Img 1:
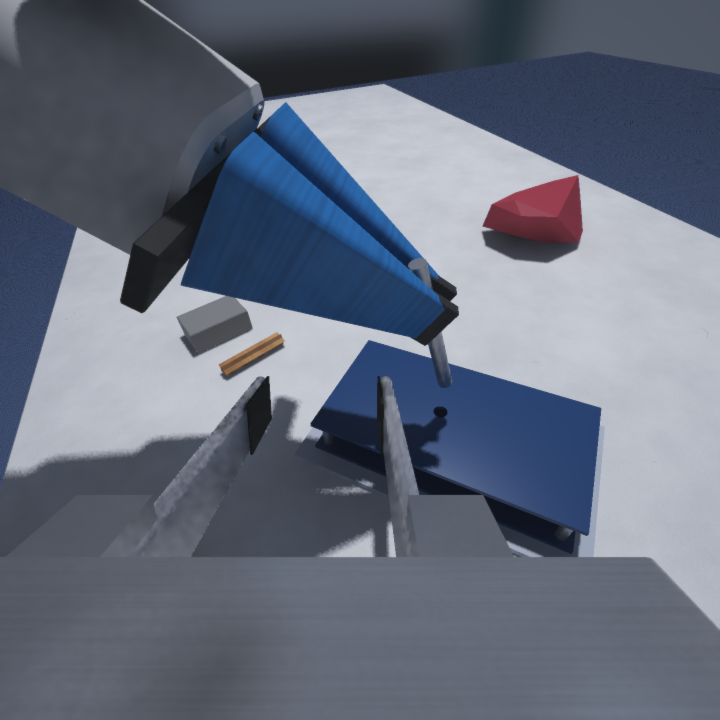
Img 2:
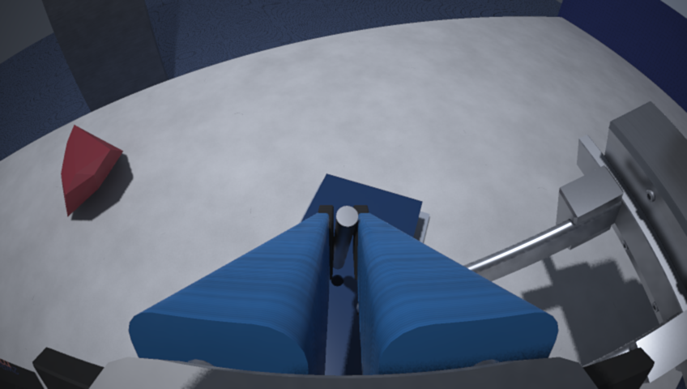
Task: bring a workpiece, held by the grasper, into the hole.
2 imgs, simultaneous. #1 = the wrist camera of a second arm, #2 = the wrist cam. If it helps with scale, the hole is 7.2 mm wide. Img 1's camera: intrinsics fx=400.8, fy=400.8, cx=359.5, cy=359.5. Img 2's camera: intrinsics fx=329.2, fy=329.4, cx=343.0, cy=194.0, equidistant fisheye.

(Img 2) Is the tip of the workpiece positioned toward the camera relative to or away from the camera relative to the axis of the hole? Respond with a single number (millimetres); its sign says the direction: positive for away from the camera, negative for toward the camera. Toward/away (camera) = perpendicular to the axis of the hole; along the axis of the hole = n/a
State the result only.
0.2
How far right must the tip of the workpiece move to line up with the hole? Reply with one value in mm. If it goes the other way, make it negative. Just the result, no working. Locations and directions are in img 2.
0.0
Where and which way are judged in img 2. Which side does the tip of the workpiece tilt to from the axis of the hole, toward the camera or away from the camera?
away
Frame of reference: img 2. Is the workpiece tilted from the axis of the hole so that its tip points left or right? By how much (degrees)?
2.4° left
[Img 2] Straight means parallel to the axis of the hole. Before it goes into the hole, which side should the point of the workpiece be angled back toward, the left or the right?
It should be angled back toward the right.
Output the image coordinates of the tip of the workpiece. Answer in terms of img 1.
[445, 382]
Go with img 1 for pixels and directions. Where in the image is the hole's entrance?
[440, 411]
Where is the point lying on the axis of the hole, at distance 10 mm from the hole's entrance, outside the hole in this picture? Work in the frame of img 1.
[442, 399]
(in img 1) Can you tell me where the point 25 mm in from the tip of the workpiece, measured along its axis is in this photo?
[436, 345]
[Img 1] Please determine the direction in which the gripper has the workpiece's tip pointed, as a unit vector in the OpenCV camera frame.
[0.29, 0.67, 0.68]
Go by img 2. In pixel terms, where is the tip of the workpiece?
[337, 262]
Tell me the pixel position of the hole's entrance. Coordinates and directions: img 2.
[337, 280]
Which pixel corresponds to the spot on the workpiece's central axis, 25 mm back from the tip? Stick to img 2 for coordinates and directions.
[340, 250]
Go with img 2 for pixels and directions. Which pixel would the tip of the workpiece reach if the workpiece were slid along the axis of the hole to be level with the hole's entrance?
[337, 280]
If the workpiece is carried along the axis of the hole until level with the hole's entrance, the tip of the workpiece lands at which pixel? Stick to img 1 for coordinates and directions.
[440, 411]
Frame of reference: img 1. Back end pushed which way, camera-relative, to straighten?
Away from the camera.
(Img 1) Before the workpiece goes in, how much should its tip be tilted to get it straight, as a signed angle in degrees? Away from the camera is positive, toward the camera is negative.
-4.3°
